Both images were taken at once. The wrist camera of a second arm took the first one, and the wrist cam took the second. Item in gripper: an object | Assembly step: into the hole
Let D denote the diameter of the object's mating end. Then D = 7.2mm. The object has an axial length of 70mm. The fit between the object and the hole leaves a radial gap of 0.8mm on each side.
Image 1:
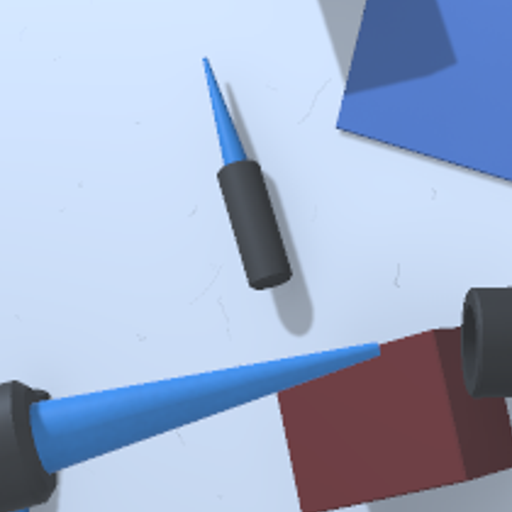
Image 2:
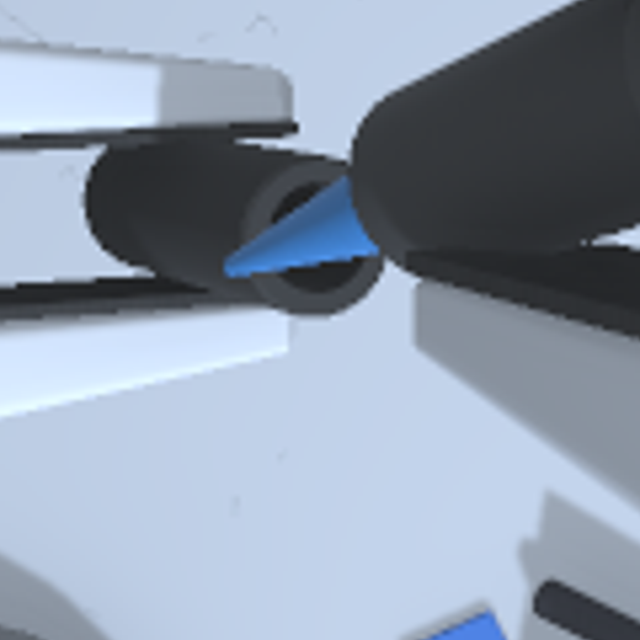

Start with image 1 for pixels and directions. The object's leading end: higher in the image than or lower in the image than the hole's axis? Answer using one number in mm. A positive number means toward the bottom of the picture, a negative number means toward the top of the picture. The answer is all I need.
0.5
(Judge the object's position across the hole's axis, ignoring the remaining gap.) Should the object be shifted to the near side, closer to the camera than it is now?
No
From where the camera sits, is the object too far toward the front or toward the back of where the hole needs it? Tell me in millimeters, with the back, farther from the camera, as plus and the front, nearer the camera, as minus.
-12.2 mm
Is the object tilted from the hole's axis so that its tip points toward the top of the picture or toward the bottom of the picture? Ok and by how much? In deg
14° up
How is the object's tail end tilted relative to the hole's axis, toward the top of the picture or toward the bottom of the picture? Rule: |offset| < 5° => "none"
down
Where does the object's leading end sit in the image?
[378, 348]
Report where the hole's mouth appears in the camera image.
[469, 342]
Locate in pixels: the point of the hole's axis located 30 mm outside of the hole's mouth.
[204, 345]
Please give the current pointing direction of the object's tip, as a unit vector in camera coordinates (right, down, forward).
[0.95, -0.24, 0.20]
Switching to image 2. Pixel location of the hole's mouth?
[319, 237]
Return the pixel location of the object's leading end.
[232, 266]
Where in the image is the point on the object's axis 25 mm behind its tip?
[371, 209]
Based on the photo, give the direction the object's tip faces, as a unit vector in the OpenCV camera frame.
[-0.34, 0.26, 0.90]
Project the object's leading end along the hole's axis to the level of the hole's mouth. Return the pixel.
[174, 250]
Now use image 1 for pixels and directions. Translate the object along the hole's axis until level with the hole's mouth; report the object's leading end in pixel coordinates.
[489, 347]
